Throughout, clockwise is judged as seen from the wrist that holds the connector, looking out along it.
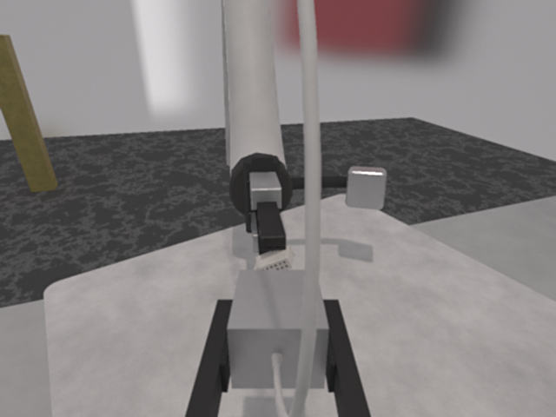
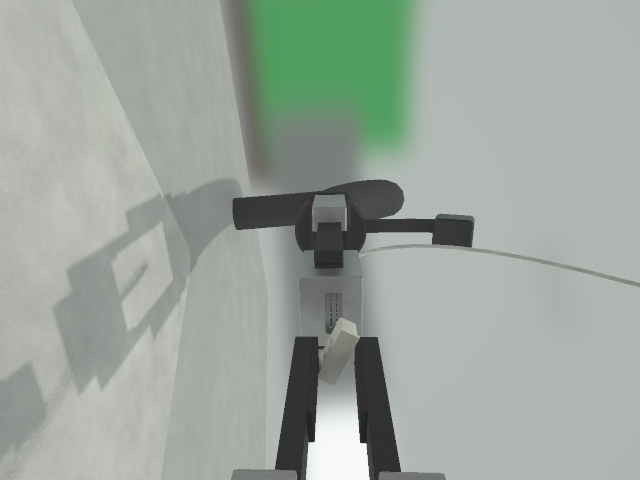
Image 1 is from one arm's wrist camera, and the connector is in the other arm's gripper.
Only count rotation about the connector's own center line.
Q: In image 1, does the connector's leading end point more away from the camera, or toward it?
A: toward
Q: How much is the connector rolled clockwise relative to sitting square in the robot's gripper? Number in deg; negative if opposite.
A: +26
